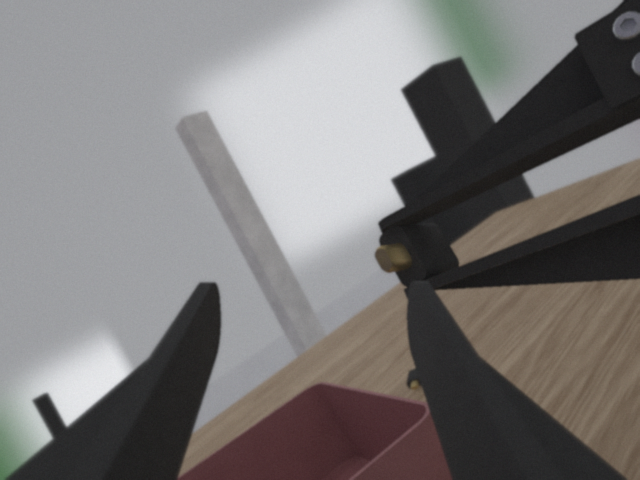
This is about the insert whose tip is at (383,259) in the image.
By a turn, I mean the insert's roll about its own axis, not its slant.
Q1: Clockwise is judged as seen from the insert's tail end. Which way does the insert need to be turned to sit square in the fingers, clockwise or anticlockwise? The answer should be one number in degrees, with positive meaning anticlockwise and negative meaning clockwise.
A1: 8
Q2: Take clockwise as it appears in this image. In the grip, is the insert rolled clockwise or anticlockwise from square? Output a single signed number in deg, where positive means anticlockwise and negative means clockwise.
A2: 8
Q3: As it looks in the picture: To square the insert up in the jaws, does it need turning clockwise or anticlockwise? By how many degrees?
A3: clockwise, 8°
